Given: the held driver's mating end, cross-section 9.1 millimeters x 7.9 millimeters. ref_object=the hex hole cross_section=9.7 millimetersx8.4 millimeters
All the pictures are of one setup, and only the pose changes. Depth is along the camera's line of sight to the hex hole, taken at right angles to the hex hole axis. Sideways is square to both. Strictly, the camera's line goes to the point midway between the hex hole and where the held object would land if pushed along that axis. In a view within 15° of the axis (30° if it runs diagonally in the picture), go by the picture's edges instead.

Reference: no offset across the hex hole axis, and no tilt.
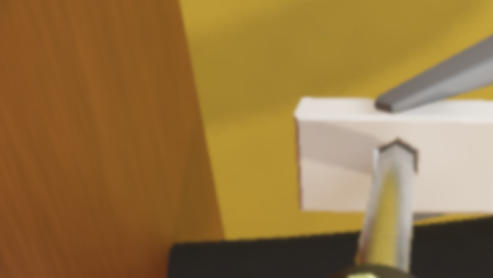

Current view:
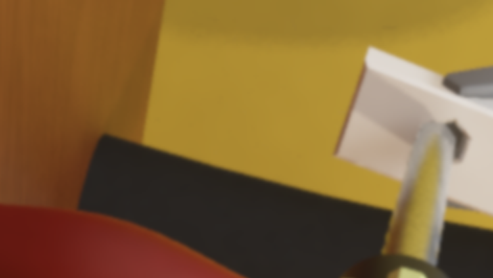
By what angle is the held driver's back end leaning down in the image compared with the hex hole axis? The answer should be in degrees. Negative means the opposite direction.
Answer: 3
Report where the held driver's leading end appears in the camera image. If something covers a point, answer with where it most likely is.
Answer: [435, 139]
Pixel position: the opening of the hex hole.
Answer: [445, 142]

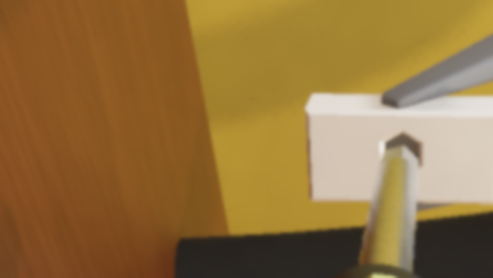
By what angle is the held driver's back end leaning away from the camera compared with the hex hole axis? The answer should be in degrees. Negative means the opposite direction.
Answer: 0
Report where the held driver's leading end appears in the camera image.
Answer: [398, 164]
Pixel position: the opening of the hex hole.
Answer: [401, 154]

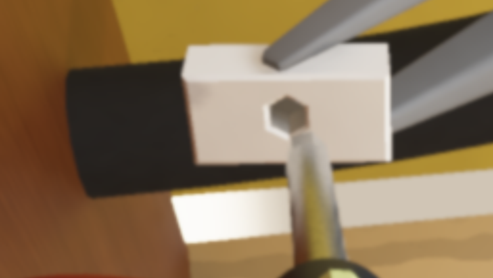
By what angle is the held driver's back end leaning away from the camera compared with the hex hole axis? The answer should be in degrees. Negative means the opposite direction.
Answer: -13
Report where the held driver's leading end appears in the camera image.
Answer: [306, 150]
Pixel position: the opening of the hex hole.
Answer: [287, 117]

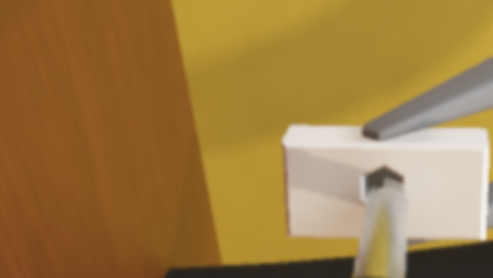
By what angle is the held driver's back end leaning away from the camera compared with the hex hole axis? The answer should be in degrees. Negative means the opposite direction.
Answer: -2
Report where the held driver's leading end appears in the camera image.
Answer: [388, 196]
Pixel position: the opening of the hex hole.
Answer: [382, 188]

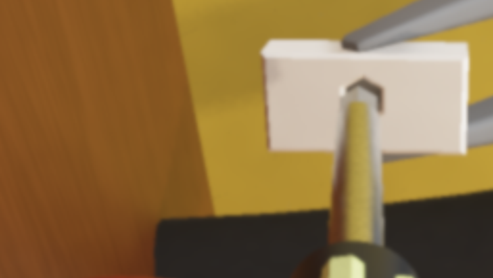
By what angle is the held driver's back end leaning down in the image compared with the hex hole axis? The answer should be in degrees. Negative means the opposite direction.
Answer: 6
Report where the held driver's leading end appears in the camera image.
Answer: [358, 106]
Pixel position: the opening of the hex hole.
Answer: [362, 100]

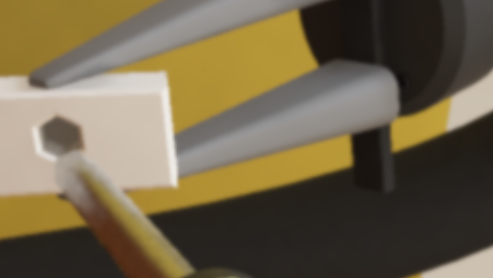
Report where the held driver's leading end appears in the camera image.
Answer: [73, 170]
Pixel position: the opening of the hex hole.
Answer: [59, 139]

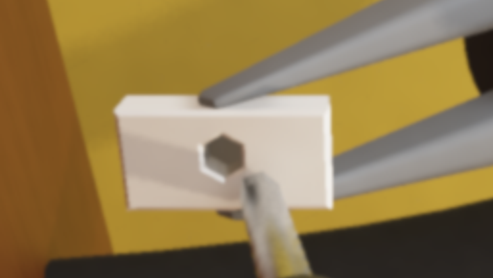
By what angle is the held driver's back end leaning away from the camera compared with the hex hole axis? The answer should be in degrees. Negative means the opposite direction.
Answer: -4
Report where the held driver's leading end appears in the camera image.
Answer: [258, 190]
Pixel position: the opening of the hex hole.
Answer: [222, 157]
